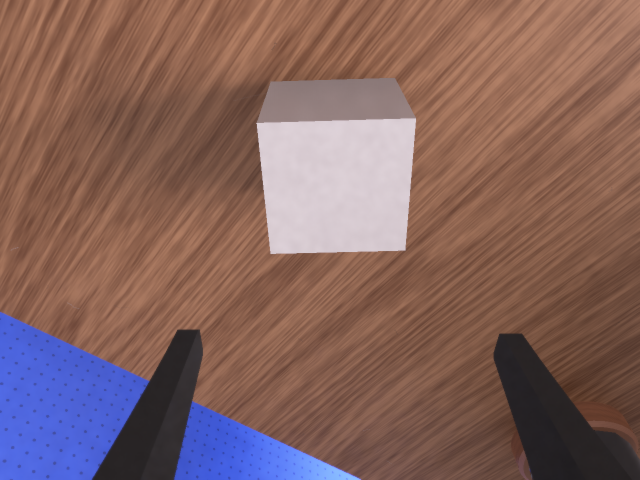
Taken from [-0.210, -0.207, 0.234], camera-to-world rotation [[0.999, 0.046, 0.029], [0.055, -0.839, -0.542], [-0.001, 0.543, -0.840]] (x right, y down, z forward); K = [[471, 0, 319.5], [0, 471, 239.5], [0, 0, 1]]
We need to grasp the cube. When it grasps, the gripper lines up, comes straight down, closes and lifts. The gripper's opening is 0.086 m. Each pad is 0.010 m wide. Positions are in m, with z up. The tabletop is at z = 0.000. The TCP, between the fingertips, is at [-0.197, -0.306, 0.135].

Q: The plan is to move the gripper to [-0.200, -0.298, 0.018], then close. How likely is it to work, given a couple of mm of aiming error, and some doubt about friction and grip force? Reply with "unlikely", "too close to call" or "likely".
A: likely

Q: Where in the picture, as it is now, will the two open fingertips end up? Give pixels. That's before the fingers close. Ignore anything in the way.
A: [243, 155] and [418, 157]

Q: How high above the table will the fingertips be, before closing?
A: 0.018 m
